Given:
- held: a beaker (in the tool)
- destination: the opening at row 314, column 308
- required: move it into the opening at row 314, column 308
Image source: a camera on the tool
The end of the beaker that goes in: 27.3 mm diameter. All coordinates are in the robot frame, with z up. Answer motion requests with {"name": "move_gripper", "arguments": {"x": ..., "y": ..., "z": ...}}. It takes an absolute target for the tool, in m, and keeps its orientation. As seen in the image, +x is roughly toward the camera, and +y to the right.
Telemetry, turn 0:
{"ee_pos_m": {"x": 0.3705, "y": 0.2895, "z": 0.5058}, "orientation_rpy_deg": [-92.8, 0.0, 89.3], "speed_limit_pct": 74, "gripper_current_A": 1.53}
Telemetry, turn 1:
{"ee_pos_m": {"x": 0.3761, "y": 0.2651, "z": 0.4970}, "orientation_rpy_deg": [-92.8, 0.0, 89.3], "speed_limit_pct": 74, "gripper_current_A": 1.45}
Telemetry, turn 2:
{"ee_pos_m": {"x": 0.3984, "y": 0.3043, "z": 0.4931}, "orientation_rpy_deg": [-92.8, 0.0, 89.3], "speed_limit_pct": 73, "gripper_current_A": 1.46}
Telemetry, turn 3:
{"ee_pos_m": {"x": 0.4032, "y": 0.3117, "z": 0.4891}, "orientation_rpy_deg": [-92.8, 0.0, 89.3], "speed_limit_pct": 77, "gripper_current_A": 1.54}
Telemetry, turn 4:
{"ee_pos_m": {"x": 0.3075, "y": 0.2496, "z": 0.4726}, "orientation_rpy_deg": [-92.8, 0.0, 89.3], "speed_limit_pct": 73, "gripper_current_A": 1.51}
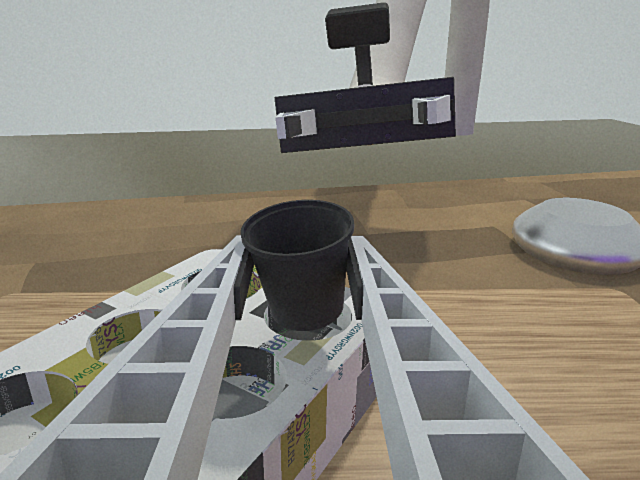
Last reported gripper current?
1.51 A

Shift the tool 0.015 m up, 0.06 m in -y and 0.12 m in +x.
{"name": "move_gripper", "arguments": {"x": 0.4275, "y": 0.1896, "z": 0.4876}}

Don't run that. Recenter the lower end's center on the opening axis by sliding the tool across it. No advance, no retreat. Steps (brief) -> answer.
Now at {"x": 0.3075, "y": 0.2496, "z": 0.4726}
Move by {"x": -0.0177, "y": 0.0008, "z": 0.0000}
x: 0.3075 - 0.0177 = 0.2898
y: 0.2496 + 0.0008 = 0.2504
z: 0.4726 + 0.0000 = 0.4726
=> {"name": "move_gripper", "arguments": {"x": 0.2898, "y": 0.2504, "z": 0.4726}}

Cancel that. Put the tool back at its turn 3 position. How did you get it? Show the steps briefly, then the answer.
Now at {"x": 0.3075, "y": 0.2496, "z": 0.4726}
Move by {"x": 0.0957, "y": 0.0621, "z": 0.0165}
x: 0.3075 + 0.0957 = 0.4032
y: 0.2496 + 0.0621 = 0.3117
z: 0.4726 + 0.0165 = 0.4891
=> {"name": "move_gripper", "arguments": {"x": 0.4032, "y": 0.3117, "z": 0.4891}}
